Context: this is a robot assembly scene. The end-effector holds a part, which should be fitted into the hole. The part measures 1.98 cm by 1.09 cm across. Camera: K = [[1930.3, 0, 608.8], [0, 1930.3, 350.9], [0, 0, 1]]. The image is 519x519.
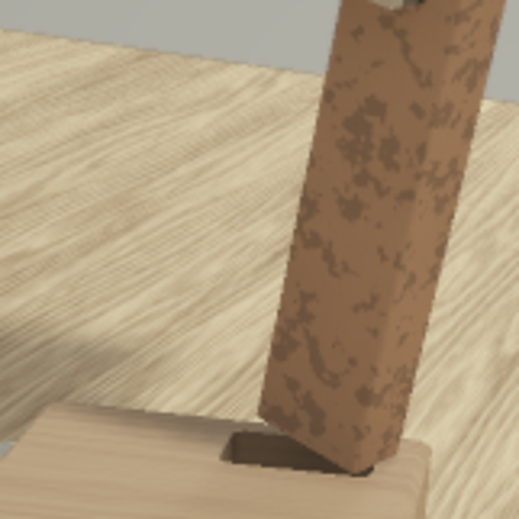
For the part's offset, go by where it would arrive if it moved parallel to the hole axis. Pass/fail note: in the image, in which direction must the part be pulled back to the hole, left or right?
Left
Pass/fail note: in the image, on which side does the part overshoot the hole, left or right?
Right
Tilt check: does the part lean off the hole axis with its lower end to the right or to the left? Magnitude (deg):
left, 7 degrees
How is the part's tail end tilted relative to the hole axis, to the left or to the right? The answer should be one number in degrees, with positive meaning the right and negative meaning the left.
7
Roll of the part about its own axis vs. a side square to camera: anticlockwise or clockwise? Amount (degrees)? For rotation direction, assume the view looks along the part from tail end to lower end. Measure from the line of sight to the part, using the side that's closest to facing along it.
clockwise, 34 degrees
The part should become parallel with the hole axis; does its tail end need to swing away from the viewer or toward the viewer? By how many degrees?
away, 9 degrees
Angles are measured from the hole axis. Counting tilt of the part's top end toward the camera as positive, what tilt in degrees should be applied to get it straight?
-9°
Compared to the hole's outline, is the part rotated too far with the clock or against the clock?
with
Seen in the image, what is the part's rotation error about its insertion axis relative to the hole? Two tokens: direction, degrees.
clockwise 31
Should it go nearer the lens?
Yes
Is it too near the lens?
No
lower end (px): (326, 434)
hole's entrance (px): (301, 453)
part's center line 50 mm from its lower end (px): (394, 130)
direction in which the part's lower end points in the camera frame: [-0.25, 0.87, 0.42]
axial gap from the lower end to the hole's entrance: 2.3 mm
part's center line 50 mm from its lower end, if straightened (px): (351, 109)
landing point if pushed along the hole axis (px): (325, 448)
